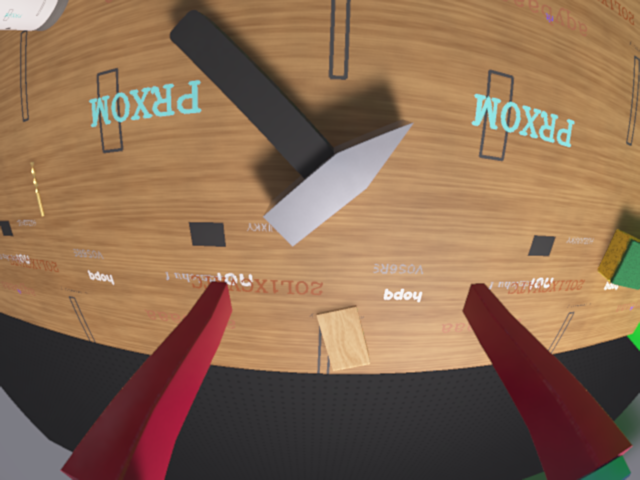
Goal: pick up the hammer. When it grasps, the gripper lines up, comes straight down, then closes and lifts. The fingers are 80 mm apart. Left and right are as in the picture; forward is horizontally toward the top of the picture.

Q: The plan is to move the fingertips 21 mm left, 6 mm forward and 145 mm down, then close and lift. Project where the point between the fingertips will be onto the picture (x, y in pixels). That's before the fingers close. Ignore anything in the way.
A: (308, 172)

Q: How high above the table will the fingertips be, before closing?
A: 7 mm

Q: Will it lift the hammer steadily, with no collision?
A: No.
